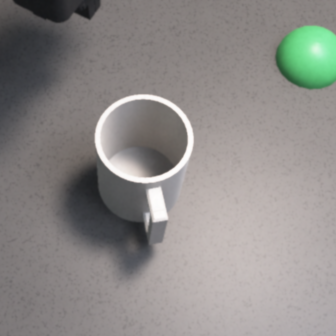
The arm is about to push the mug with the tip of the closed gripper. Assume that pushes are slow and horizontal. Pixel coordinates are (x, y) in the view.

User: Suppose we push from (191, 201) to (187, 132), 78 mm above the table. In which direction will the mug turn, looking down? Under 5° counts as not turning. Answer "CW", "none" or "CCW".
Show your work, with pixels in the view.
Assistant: In the view, it goes mostly up.
The center of mass is at (142, 171). Projected to the push's height, it's at (144, 153).
The push's line passes right of the center of mass.
Pushing up, right of the center of mass, turns it counterclockwise.
Answer: CCW
